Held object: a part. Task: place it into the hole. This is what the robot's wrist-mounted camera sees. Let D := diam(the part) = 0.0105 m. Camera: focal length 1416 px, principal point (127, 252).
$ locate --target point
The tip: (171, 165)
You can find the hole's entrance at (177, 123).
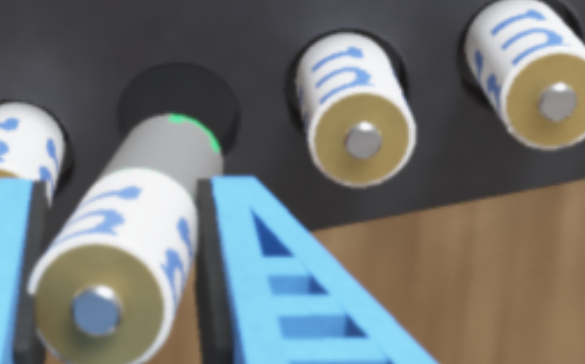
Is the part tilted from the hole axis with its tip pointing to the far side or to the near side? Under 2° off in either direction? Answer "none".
far side
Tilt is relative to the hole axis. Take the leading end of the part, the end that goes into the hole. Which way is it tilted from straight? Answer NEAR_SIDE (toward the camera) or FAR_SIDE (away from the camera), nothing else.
FAR_SIDE
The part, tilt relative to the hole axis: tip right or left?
right
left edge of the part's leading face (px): (121, 161)
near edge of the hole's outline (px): (181, 65)
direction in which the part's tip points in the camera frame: [0.15, -0.29, 0.95]
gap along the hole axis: 17 mm
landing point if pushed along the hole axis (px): (174, 112)
